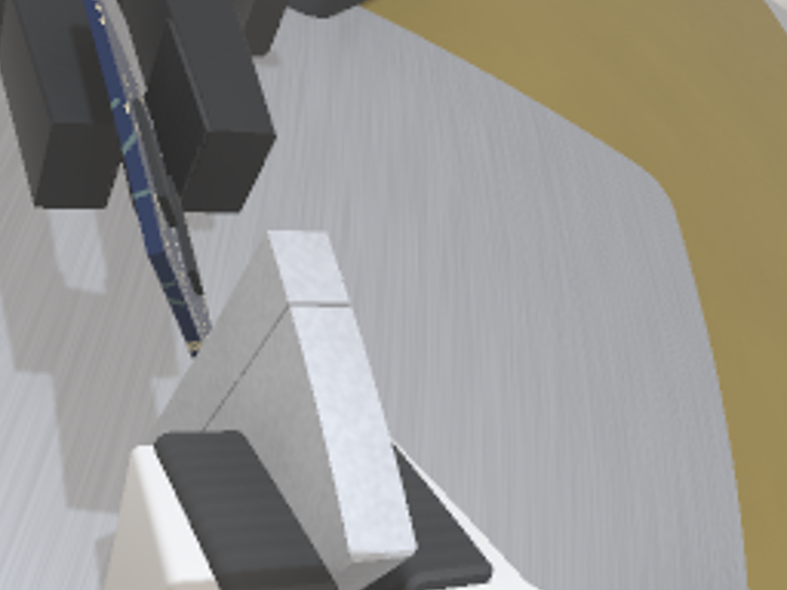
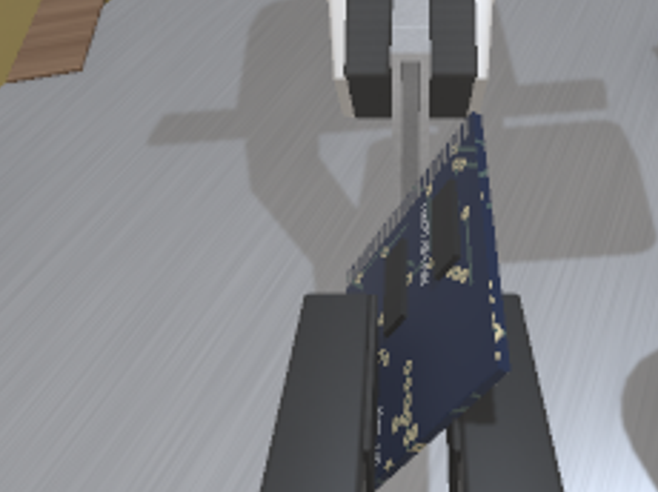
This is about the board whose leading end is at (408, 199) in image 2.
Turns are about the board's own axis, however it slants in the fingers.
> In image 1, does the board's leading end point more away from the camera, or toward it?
Toward
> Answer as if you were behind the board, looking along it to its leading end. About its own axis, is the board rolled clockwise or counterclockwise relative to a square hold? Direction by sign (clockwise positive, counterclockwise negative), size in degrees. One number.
+29.1
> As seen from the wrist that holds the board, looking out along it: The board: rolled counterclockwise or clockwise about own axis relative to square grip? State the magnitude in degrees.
29.1° clockwise
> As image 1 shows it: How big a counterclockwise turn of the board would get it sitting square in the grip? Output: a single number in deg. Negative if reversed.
-29.1
